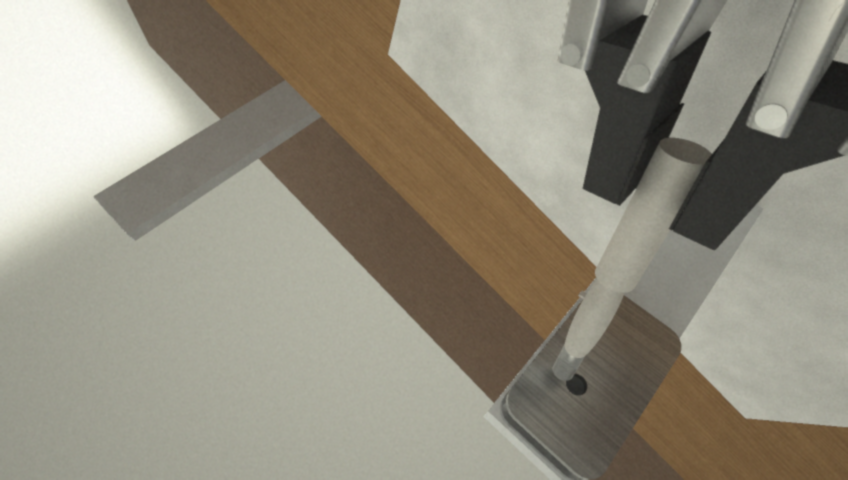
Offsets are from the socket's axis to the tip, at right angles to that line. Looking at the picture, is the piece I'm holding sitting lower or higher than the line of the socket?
higher
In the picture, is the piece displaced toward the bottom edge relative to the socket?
No
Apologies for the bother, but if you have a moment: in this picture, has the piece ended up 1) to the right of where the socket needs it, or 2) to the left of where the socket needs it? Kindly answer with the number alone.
2
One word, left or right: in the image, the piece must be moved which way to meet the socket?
right
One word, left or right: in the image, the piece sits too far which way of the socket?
left
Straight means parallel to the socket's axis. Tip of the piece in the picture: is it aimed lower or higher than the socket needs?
lower
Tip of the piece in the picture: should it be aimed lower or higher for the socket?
higher
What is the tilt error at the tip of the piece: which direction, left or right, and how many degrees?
Left, 4°
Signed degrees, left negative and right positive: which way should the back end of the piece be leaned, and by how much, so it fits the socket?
-4°
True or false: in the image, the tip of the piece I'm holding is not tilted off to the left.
False
